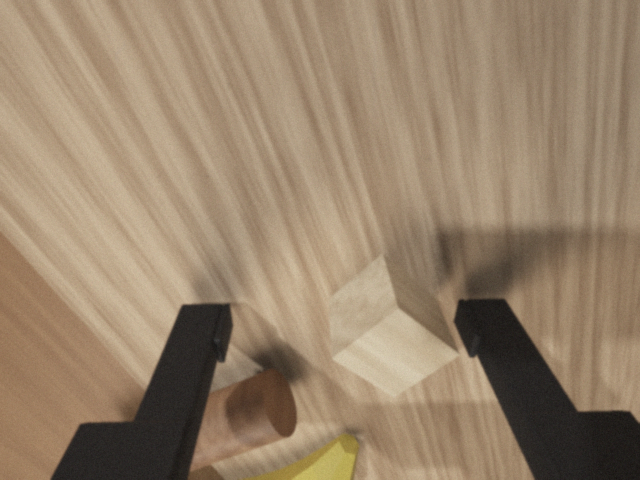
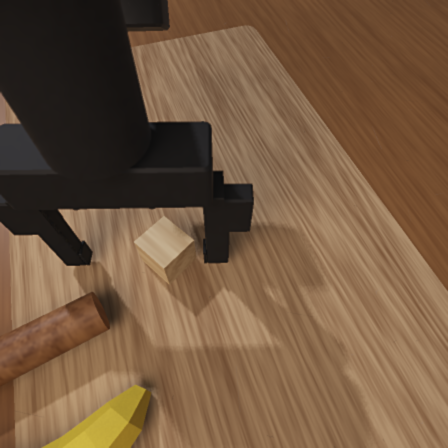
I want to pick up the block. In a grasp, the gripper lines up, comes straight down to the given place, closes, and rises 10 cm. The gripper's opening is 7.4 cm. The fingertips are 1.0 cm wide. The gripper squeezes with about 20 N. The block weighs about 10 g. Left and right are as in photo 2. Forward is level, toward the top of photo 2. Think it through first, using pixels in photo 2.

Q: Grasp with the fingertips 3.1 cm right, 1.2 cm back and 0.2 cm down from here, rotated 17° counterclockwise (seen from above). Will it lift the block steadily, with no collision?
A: Open fingertips: (137, 292) and (247, 259)
Their height above the table: 0.4 cm
Way in: clear.
The fingers overlap it by 2.2 cm from their tips.
They meet a corner or a slope.
That's too steep for friction to hold.
Answer: No
